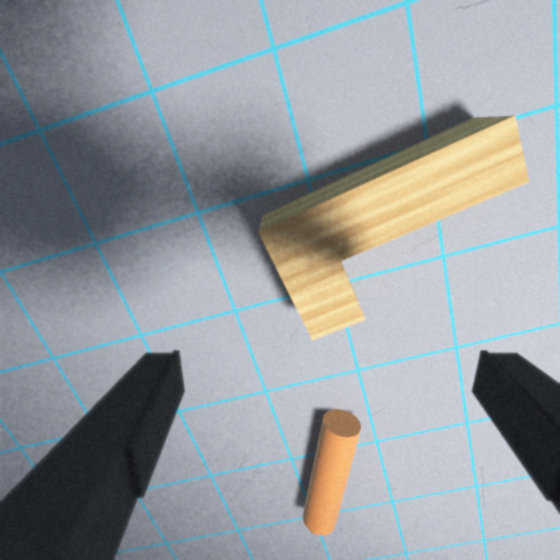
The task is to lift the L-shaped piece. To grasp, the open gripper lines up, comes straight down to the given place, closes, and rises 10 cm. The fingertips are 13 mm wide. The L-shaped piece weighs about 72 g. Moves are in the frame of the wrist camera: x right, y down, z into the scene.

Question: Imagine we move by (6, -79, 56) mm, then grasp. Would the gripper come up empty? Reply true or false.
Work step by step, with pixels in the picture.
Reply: Open fingertips: (233, 145) and (419, 142)
Their height above the table: 22 mm
Way in: a finger hits the L-shaped piece at (427, 155).
Answer: true
